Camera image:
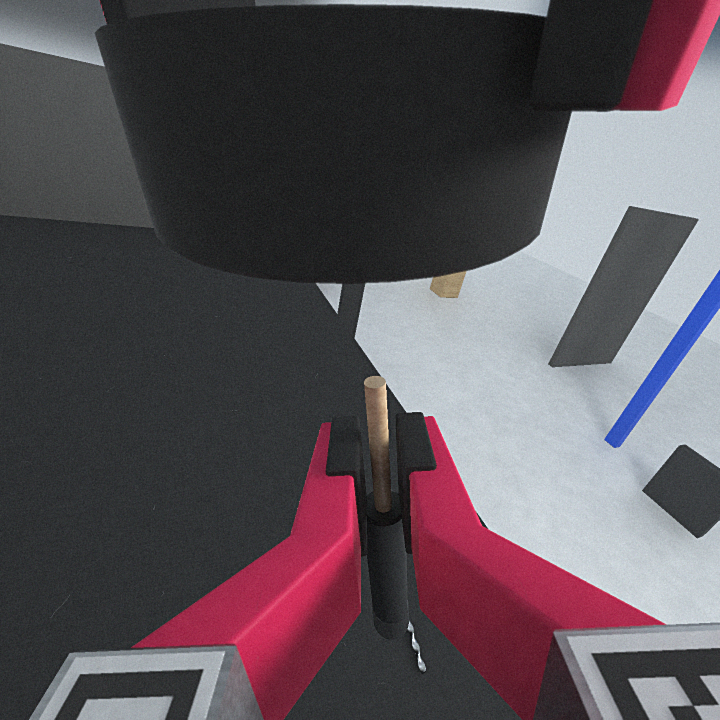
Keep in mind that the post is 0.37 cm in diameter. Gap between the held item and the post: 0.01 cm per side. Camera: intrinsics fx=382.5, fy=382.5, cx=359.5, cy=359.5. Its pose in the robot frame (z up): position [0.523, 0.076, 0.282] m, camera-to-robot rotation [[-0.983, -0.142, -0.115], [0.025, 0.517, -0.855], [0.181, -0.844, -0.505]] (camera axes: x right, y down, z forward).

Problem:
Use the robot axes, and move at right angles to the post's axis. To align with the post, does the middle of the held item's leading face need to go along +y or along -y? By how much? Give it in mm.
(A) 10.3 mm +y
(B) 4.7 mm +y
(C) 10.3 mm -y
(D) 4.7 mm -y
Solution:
B
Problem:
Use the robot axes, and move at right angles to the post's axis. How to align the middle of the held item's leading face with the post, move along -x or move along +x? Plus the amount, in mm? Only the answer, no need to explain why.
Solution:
-x, 1.8 mm
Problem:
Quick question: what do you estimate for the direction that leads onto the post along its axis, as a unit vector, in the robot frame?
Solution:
[-0.26, 0.00, -0.97]
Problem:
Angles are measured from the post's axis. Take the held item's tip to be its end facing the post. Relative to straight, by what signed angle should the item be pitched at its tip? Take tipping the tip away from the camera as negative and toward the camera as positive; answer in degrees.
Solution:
+4°
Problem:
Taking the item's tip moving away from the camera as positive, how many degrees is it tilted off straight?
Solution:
4°
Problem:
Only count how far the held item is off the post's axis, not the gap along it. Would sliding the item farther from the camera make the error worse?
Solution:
Yes
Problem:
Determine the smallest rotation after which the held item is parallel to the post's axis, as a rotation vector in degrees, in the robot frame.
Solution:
[3, 4, -1]
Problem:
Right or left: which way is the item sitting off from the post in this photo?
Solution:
left
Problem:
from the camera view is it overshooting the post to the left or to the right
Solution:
to the left
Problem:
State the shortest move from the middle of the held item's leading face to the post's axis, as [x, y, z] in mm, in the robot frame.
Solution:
[-1.8, 4.7, 0.5]
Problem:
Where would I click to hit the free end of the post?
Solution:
[374, 381]
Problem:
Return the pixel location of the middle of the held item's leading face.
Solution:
[350, 214]
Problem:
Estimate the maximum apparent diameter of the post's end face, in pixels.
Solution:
22 px
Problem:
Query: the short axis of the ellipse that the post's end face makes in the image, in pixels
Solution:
12 px
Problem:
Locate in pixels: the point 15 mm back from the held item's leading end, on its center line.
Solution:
[347, 86]
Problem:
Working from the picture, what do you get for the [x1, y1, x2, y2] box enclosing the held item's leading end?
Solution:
[157, 181, 539, 286]
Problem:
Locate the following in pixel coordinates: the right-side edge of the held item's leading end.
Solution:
[525, 212]
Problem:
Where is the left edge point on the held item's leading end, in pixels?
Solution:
[171, 215]
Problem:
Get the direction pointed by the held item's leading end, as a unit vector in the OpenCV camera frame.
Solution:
[0.00, 0.82, 0.57]
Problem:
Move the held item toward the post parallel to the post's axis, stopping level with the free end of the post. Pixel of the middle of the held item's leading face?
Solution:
[363, 367]
